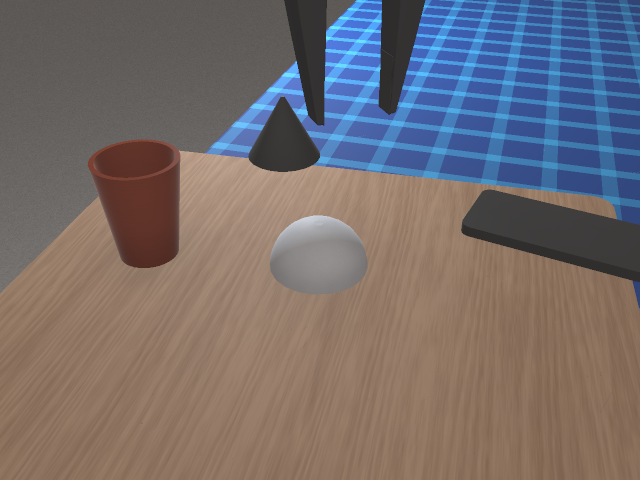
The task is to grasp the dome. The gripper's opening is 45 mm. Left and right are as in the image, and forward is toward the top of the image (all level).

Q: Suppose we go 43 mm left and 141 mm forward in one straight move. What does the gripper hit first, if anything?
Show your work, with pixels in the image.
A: Path of the gripper's tip: [352, 115] to [292, 46]
Height above the table: 108 mm to 108 mm
Nothing is in the way.
Answer: Nothing
